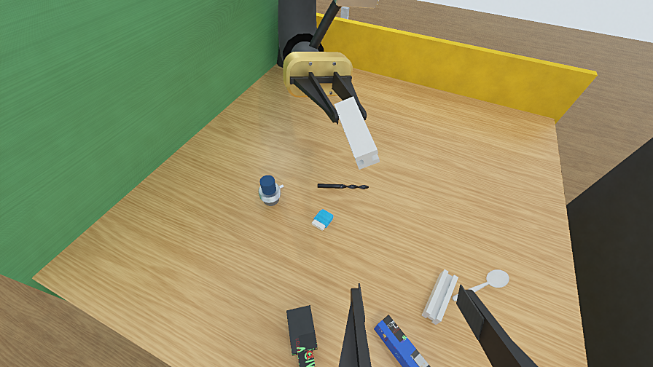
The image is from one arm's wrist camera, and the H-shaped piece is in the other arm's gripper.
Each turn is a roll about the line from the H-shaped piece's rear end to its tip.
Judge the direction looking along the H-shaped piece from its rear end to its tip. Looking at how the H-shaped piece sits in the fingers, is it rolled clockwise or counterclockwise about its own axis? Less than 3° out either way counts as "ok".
Clockwise

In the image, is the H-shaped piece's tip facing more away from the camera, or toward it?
Toward
